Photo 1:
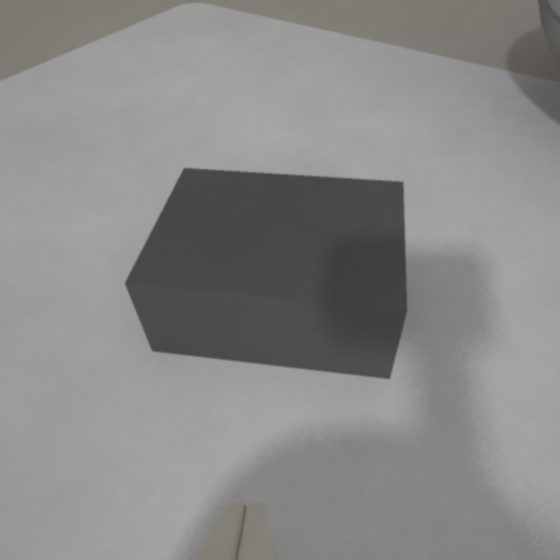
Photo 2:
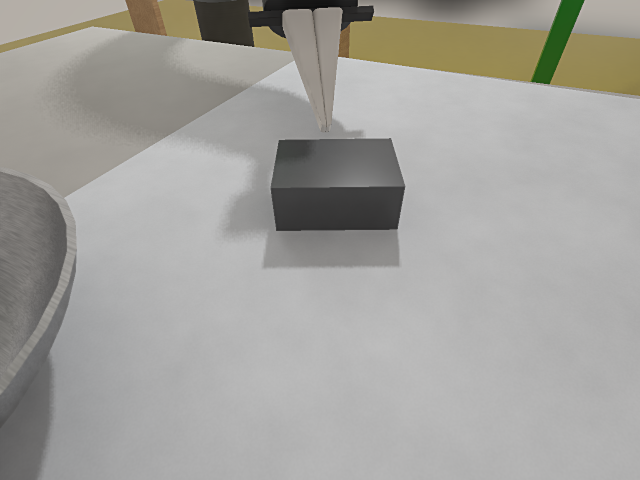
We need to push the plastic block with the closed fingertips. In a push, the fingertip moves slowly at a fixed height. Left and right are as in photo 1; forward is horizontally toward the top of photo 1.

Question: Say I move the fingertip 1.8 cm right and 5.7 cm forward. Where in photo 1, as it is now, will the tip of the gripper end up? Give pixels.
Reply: (324, 296)

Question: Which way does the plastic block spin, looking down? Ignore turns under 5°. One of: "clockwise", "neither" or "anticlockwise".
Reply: anticlockwise

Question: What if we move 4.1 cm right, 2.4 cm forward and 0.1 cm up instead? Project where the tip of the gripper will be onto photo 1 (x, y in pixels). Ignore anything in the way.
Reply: (436, 406)

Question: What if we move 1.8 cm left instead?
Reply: (156, 527)
